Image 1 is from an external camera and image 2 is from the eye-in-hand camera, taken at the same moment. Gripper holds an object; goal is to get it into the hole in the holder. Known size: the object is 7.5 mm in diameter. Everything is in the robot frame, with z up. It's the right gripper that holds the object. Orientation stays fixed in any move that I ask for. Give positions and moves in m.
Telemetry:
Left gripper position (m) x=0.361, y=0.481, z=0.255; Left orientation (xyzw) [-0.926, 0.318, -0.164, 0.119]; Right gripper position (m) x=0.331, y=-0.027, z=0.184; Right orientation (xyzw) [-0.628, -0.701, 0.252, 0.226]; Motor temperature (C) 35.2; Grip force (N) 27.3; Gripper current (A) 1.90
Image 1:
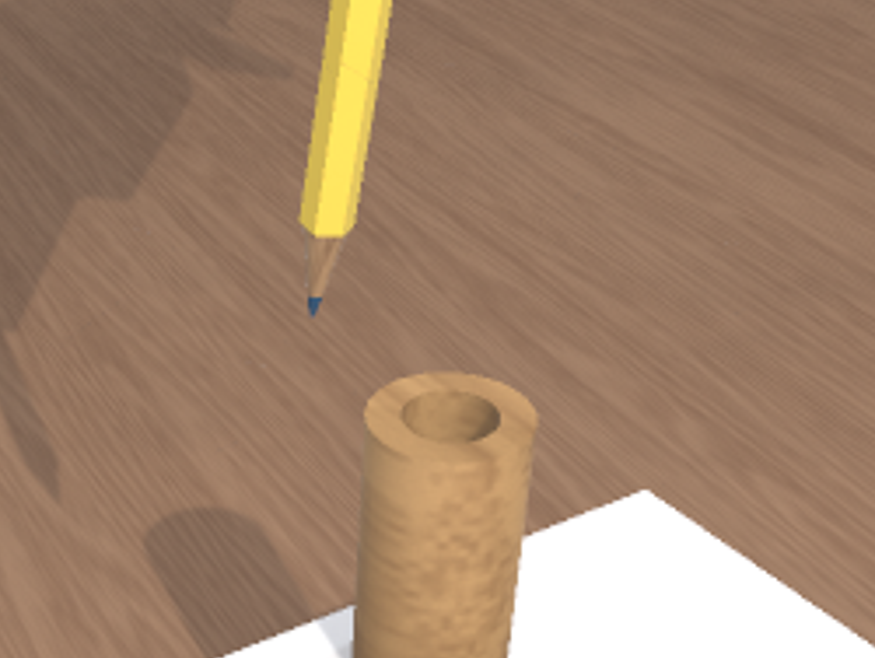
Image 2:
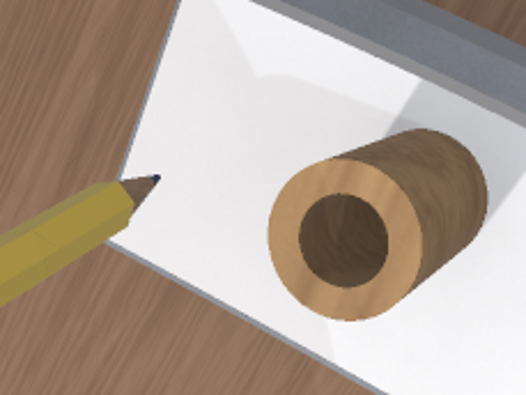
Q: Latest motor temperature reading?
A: 35.2 C
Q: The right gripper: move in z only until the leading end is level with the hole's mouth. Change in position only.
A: x=0.000, y=0.000, z=-0.023
